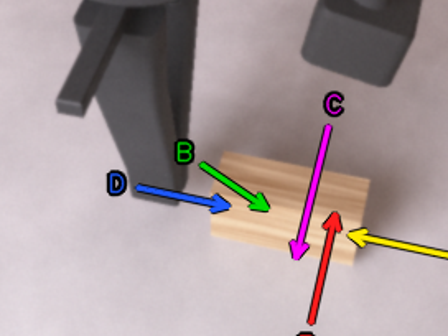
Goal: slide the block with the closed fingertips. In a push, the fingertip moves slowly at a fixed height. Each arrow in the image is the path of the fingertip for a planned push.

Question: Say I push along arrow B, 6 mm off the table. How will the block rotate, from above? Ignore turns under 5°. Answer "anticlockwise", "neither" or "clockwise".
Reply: anticlockwise
